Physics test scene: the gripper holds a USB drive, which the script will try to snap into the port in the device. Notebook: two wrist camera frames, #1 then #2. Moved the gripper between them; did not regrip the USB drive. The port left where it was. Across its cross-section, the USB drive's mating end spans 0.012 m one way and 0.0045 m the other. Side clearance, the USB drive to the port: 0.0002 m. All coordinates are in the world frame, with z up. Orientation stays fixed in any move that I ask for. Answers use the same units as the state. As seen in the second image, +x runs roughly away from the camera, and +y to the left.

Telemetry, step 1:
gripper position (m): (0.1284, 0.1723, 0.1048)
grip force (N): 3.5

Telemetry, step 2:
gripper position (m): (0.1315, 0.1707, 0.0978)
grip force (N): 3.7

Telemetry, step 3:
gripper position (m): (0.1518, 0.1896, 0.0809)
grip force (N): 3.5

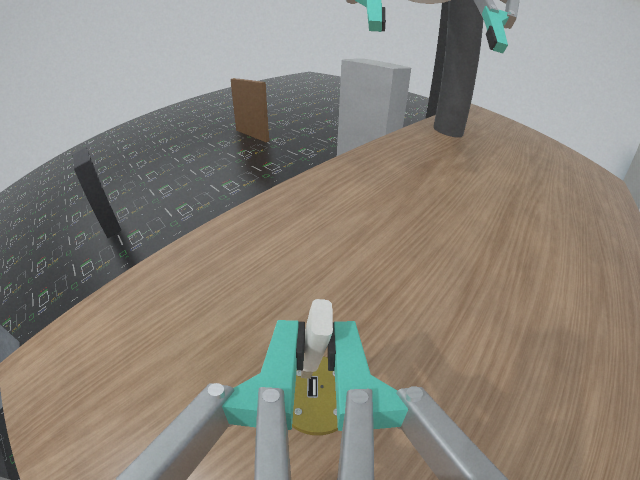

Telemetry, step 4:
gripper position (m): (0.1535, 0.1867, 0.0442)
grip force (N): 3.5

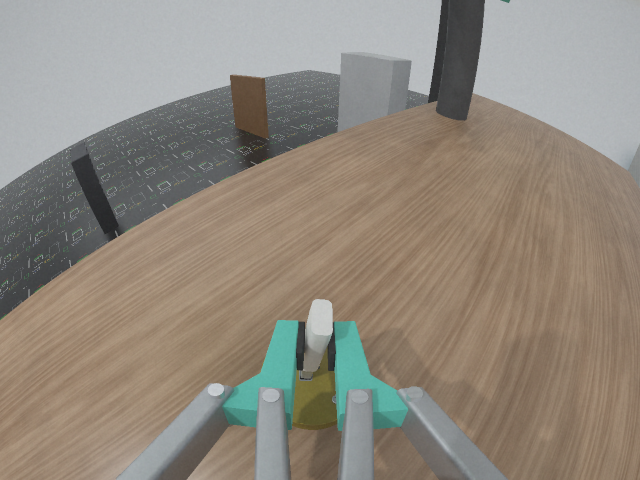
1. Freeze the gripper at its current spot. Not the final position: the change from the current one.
(0.0000, 0.0000, 0.0000)
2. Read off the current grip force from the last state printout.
3.5 N
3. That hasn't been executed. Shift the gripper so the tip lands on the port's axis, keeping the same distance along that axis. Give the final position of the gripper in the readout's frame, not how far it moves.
(0.1533, 0.1867, 0.0442)
